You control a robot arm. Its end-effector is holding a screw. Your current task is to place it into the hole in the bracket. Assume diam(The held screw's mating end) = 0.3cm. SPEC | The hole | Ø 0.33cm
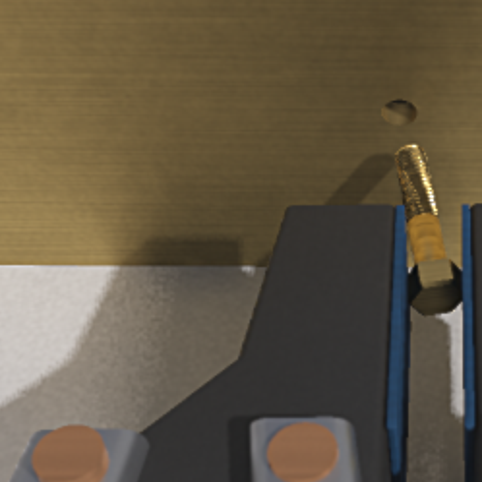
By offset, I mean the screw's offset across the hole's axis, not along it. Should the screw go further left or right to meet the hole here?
left

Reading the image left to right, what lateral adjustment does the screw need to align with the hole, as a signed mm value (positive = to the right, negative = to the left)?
-1 mm

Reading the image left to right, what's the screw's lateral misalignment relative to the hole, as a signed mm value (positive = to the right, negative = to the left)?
+1 mm

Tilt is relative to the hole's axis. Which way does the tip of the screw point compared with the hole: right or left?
Left

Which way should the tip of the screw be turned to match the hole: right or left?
Right

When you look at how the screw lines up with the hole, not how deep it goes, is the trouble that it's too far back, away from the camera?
Yes

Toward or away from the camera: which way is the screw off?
Away from the camera

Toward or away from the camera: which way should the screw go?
Toward the camera
